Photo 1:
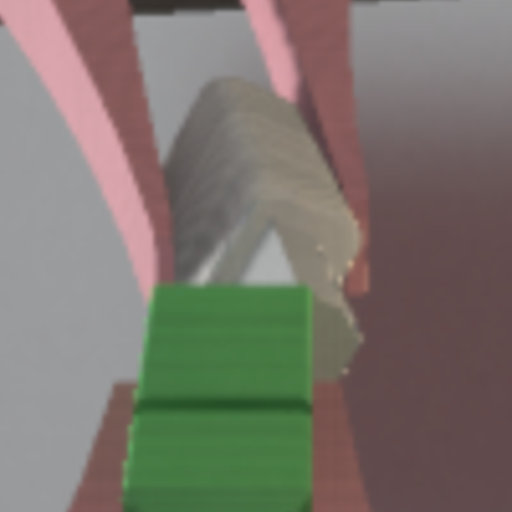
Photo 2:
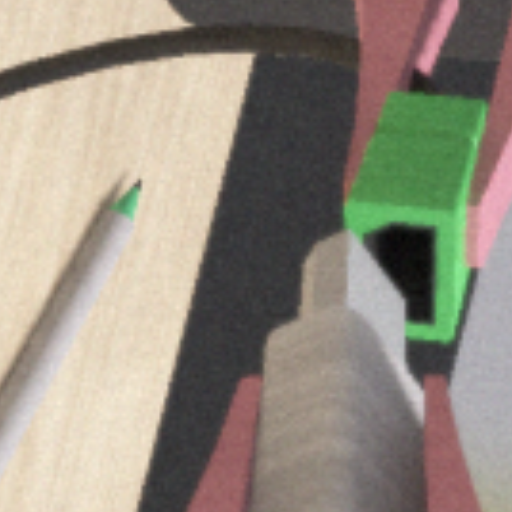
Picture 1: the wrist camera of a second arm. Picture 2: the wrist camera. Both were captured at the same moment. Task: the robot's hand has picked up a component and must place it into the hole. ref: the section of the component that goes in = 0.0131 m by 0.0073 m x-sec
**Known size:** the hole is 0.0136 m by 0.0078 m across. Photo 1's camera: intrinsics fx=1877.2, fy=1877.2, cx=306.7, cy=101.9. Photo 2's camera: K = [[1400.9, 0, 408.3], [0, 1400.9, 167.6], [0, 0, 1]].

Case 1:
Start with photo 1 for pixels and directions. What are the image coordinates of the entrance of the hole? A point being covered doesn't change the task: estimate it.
(233, 381)
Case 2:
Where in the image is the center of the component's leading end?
(299, 370)
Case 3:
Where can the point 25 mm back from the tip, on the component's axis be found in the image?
(254, 246)
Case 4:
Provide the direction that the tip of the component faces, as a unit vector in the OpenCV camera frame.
[0.18, 0.34, -0.92]
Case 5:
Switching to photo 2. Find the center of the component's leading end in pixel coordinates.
(351, 276)
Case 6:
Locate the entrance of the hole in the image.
(400, 273)
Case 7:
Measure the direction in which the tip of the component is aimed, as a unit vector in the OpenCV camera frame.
[-0.01, -0.61, 0.79]
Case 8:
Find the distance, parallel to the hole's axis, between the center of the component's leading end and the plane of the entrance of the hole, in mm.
2 mm
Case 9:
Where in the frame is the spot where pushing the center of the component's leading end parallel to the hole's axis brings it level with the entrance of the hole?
(354, 268)
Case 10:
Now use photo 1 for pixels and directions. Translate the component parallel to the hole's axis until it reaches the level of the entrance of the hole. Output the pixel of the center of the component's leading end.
(299, 381)
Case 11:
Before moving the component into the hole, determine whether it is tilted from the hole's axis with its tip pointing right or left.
right
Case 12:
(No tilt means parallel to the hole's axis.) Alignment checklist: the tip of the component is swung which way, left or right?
right
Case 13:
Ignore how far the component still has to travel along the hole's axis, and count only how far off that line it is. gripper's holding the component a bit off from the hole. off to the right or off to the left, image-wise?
to the right
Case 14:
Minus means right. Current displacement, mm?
-5 mm
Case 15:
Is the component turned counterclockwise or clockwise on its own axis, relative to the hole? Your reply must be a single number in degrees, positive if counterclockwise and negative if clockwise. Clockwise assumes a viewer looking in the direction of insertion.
29
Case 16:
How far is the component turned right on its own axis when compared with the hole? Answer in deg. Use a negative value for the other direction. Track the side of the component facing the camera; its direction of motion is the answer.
29
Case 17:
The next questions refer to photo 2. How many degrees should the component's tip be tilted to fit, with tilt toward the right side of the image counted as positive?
11°
